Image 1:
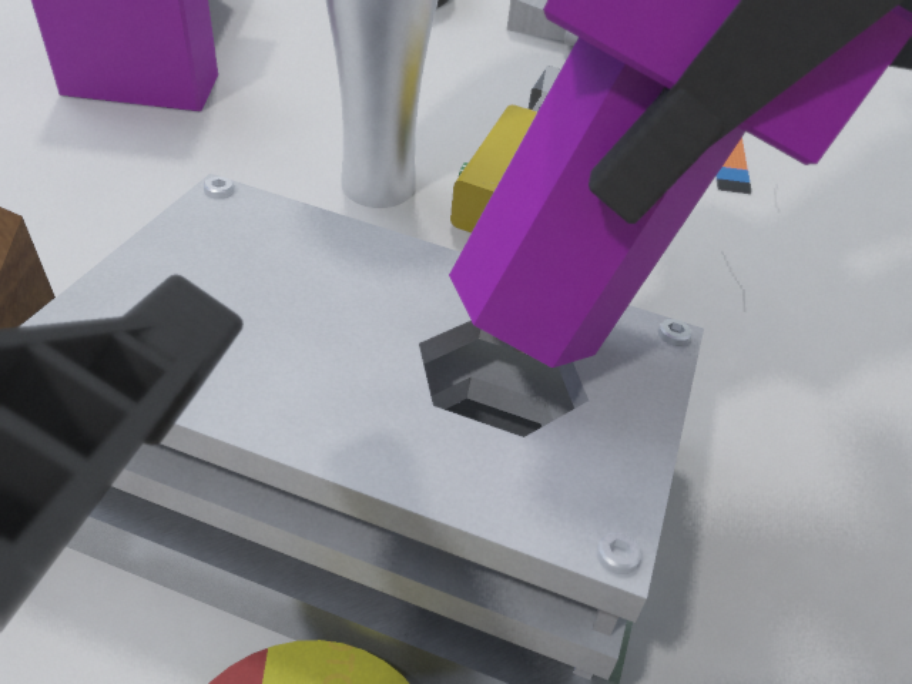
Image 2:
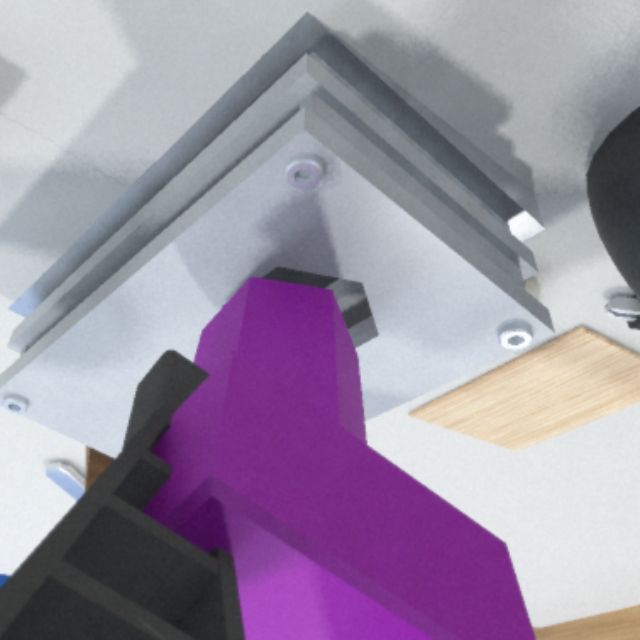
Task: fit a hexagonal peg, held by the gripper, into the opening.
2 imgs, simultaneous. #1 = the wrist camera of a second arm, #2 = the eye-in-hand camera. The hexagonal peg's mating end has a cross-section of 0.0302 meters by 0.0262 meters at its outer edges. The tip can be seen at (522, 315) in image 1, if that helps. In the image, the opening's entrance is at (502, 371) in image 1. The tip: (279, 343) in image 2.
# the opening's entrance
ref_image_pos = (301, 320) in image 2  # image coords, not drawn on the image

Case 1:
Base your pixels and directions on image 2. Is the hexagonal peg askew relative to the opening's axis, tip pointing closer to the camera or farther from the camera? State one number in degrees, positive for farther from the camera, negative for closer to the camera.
+20
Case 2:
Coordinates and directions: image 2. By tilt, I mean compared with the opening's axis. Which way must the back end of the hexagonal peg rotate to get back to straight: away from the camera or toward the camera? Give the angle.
Away from the camera, 20°
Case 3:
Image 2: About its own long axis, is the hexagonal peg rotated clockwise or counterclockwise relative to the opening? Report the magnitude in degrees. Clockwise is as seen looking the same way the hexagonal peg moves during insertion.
counterclockwise, 5°
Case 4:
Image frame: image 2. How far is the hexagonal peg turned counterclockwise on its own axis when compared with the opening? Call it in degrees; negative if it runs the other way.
+5
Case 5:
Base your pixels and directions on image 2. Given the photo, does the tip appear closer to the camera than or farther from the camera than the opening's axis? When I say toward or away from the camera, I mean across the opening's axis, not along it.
closer
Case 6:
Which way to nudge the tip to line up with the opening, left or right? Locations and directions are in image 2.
right
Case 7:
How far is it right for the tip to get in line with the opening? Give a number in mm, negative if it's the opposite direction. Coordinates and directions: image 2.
+4.0
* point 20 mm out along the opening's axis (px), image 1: (522, 283)
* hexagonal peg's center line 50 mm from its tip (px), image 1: (676, 61)
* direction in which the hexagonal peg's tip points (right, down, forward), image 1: [-0.44, 0.77, 0.46]
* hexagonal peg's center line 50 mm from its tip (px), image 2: (263, 548)
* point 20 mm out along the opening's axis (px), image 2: (298, 404)
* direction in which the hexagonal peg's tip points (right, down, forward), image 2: [0.11, -0.46, 0.88]
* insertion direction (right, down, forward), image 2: [0.09, -0.74, 0.67]
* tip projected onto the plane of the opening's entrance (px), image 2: (281, 306)
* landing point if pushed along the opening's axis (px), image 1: (513, 353)
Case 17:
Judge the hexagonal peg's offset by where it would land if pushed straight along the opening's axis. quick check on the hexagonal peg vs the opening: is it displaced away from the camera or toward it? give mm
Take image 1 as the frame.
away from the camera, 5.6 mm
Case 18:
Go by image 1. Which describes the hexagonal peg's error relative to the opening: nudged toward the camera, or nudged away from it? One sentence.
It's nudged away from the camera.
